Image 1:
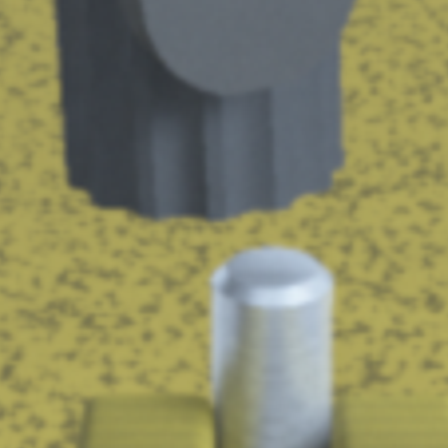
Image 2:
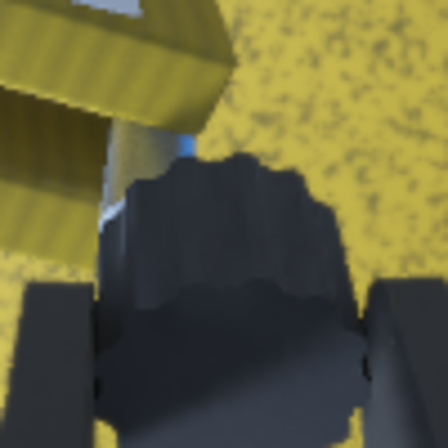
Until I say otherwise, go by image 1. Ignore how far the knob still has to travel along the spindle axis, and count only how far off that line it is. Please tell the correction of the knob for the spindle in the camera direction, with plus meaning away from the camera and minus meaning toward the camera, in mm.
-4 mm
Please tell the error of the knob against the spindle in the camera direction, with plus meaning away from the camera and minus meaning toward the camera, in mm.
+4 mm
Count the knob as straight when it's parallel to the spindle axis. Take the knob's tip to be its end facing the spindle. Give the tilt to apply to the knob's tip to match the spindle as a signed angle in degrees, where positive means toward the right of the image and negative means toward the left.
-2°
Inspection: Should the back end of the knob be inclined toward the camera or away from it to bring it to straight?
The back end should be inclined 2° toward the camera.
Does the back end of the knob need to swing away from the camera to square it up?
No
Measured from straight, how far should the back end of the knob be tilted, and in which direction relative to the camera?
2°, toward the camera
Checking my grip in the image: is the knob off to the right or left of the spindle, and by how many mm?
Left, 4 mm
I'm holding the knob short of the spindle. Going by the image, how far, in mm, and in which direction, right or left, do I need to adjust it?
4 mm, right
